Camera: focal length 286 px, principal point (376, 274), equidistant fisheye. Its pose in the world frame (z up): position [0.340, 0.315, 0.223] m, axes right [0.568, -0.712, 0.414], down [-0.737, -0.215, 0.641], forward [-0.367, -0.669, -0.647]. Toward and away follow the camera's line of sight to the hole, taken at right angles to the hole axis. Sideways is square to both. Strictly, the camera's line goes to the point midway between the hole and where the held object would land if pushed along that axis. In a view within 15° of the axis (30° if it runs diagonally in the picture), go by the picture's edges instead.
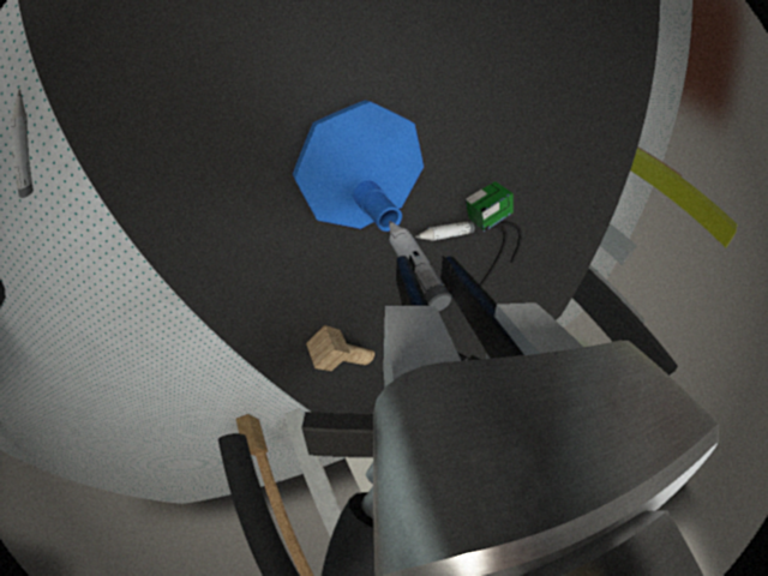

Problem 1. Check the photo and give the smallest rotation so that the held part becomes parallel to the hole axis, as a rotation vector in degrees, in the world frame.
[5, 4, 0]
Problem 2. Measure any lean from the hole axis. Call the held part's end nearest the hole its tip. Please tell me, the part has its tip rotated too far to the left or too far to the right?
Too far to the right.
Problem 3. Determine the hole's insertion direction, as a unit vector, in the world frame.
[0.00, 0.00, -1.00]
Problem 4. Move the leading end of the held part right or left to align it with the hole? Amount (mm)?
right, 1 mm
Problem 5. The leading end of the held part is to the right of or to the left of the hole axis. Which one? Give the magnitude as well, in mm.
left, 1 mm
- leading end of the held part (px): (389, 221)
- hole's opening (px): (390, 219)
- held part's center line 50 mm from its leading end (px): (416, 263)
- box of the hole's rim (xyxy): [380, 210, 399, 228]
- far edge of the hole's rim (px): (394, 225)
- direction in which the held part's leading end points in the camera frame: [-0.30, -0.67, 0.67]
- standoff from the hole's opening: 2 mm
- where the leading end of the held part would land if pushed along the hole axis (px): (388, 220)
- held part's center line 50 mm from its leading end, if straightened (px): (424, 261)
